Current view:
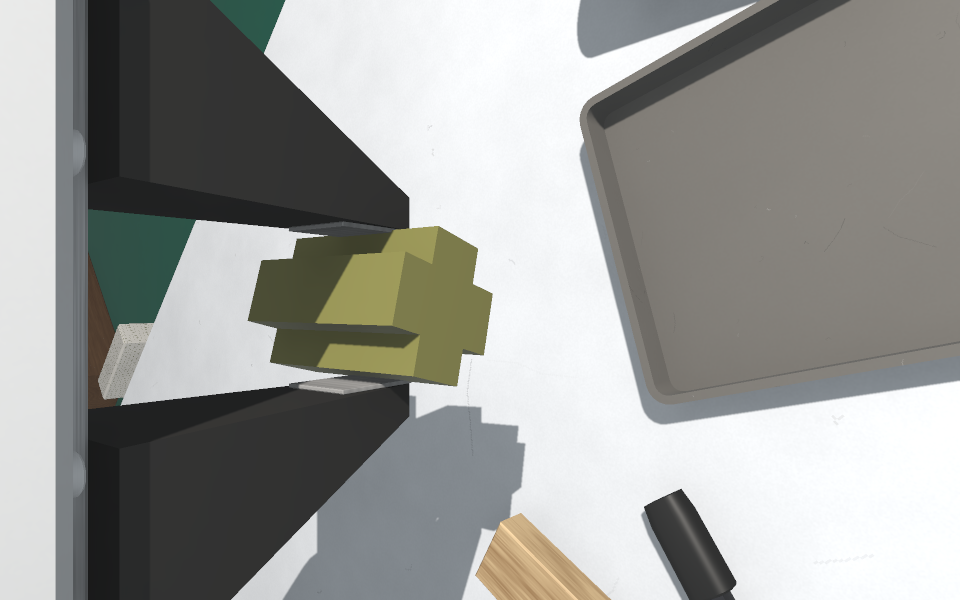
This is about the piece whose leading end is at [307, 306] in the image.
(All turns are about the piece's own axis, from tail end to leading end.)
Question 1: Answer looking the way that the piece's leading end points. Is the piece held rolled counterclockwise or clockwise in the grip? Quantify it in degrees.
Clockwise, 15°

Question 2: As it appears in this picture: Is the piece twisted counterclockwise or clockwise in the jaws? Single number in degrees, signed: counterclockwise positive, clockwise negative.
-15

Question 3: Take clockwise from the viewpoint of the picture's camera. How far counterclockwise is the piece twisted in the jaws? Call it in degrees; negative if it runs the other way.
-15

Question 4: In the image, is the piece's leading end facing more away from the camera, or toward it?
Away
